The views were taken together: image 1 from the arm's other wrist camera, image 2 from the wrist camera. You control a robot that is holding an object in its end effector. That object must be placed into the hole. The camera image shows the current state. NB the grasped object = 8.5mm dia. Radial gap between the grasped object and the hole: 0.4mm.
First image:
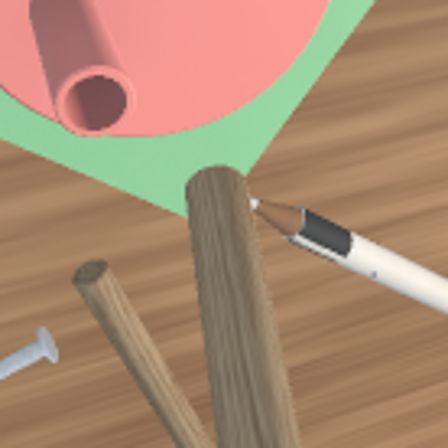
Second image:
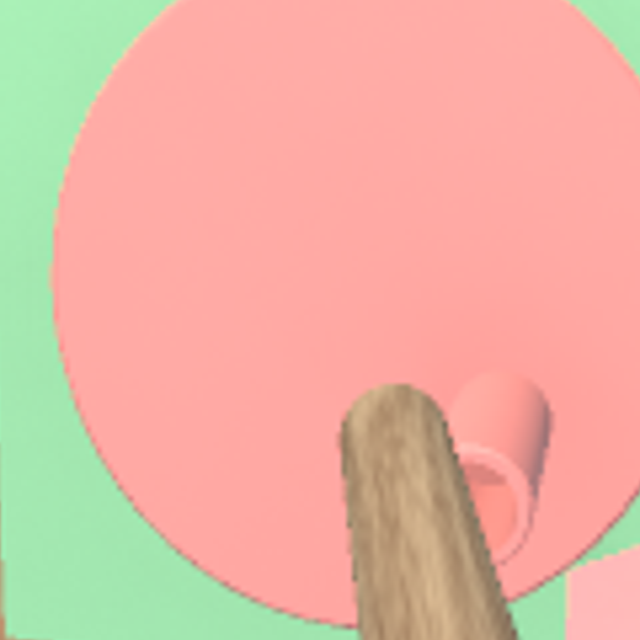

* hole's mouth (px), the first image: (95, 103)
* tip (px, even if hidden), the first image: (215, 187)
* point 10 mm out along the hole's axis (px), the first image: (107, 136)
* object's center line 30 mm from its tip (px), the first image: (246, 369)
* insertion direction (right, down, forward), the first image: [-0.38, -0.46, 0.80]
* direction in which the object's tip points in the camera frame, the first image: [-0.21, -0.60, 0.77]
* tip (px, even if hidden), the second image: (393, 437)
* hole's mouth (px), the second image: (468, 511)
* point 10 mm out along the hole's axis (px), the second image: (458, 542)
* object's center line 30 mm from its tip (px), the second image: (425, 583)
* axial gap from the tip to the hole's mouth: 23 mm
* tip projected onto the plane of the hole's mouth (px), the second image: (429, 380)
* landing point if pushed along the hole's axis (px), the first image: (176, 109)

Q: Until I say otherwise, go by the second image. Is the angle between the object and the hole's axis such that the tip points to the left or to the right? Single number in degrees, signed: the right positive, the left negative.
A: -12

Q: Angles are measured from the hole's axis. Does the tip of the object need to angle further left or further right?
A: Further right

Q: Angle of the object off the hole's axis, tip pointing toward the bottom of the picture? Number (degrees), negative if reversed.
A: -3

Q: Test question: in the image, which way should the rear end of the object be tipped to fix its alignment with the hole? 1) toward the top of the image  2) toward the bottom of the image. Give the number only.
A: 1

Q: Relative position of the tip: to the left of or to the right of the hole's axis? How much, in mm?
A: left, 4 mm

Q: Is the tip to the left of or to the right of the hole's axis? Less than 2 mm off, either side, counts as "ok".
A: left

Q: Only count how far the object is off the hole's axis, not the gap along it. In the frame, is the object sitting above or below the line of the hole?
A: Above

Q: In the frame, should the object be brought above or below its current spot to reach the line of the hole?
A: Below

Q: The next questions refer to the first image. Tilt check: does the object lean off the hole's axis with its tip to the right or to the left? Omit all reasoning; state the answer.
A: right
